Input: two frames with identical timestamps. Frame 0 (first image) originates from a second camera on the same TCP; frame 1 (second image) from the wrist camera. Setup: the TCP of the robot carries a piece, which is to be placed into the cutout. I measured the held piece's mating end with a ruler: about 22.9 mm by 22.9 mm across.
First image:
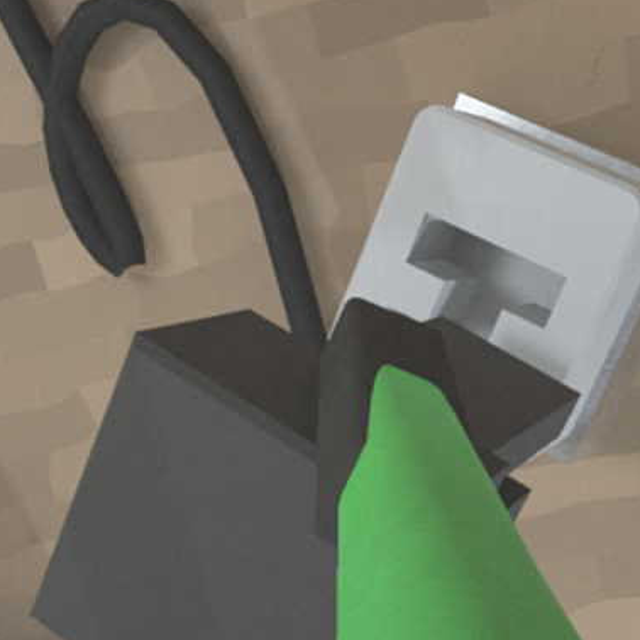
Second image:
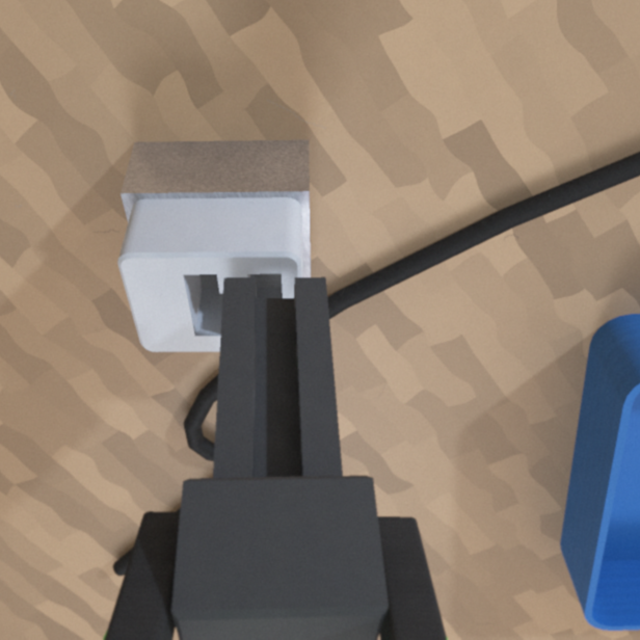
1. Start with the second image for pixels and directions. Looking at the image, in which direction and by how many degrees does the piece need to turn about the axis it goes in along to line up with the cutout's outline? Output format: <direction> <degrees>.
counterclockwise 3
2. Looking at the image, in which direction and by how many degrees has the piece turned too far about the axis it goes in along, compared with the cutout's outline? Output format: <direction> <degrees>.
clockwise 3
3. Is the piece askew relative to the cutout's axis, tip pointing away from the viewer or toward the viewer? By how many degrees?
0 degrees
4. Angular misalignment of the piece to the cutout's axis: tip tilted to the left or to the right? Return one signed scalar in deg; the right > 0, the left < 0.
-3
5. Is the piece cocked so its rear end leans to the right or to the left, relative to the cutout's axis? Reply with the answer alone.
right
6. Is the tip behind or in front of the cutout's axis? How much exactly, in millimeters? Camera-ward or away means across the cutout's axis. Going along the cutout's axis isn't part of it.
12 mm in front
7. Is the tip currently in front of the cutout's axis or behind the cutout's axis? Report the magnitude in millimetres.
12 mm in front
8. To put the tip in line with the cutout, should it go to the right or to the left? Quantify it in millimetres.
10 mm left
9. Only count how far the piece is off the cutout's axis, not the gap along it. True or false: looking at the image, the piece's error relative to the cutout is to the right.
True
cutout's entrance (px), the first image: (463, 317)
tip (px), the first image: (476, 422)
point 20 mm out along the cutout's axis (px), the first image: (416, 327)
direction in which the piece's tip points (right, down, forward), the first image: [0.43, -0.14, 0.89]
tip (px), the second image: (274, 310)
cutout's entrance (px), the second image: (236, 306)
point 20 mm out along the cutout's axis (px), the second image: (230, 370)
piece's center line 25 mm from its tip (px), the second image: (276, 401)
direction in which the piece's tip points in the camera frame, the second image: [-0.03, -0.69, 0.72]
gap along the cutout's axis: 11 mm
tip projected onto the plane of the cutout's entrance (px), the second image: (276, 277)
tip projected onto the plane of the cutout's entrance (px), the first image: (498, 412)
